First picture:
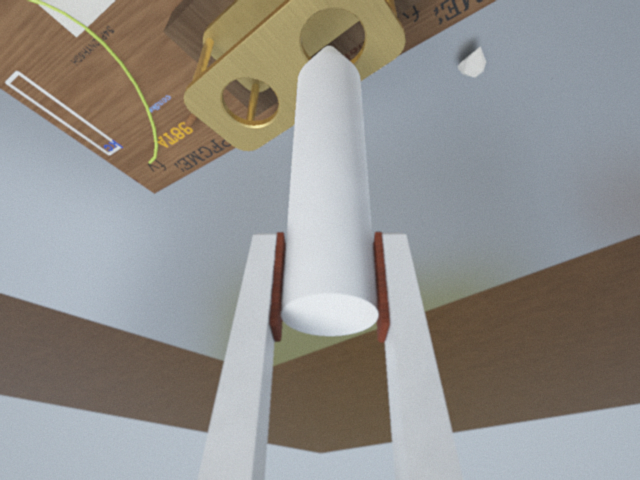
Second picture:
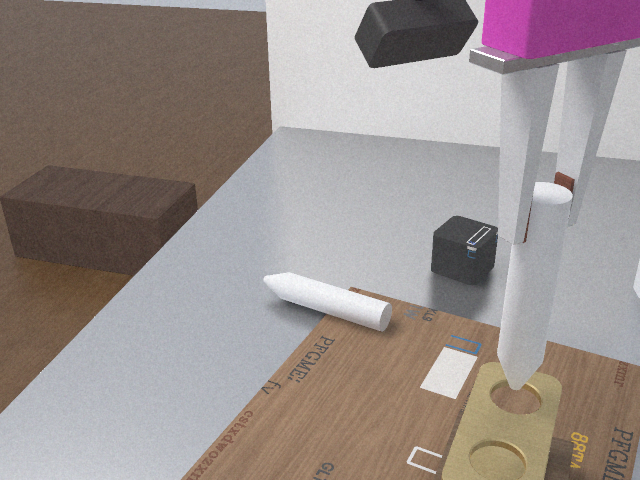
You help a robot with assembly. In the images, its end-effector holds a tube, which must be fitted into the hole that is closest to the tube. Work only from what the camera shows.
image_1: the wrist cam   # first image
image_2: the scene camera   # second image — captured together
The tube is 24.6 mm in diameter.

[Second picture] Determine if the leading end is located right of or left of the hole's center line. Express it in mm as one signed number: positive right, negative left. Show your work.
Leading end at [515, 386], hole at [516, 396]
Gap along the axis ≈ 8.0 mm
Pushed straight in, it lands at [513, 397]
Its miss has a component of 2.2 px left
Scale that way ≈ 1.84 px/mm
Offset = 2.2 / 1.84 = 1.2 mm
Answer: -1.2
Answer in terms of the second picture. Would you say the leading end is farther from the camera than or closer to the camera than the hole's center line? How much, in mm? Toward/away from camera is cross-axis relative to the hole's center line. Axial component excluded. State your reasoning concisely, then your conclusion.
The second picture: leading end at [515, 386], hole at [516, 396]
The first picture: leading end at [329, 52], hole at [333, 42]
Let g be the gap along the axis, d the offset away from the second picture's camera, and s the offset to the right in the second picture
s ≈ -1.2 mm
In the second picture it looks 5.2 mm out along the axis: 0.76 g + 0.65 d = 5.2
In the first picture it looks 3.9 mm out along the axis: 0.49 g - 0.57 d + 0.66 s = 3.9
Solving: g = 8.0 mm, d = -1.4 mm
Answer: Closer, 1.4 mm
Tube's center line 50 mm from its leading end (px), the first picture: [329, 131]
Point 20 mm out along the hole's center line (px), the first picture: [333, 69]
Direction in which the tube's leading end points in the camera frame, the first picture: [0.01, -0.81, 0.58]
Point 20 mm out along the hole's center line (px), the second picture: [520, 368]
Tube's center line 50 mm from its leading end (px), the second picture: [526, 314]
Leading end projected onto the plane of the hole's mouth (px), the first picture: [329, 42]
